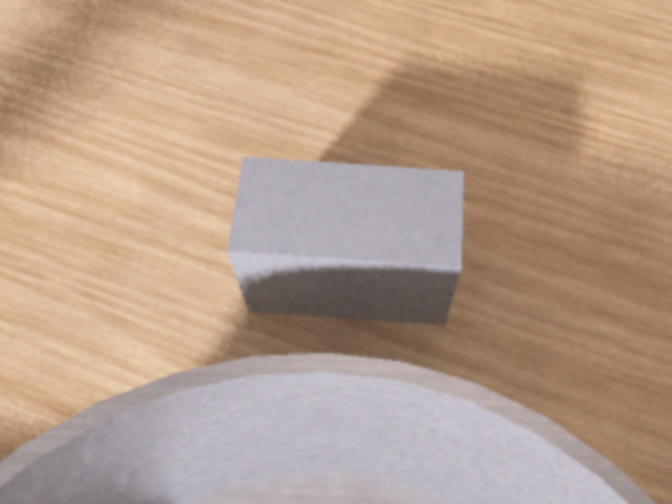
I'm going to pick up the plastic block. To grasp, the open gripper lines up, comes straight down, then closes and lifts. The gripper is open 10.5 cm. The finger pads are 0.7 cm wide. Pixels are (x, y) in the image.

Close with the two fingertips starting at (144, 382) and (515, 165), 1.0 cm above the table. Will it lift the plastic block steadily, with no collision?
Yes
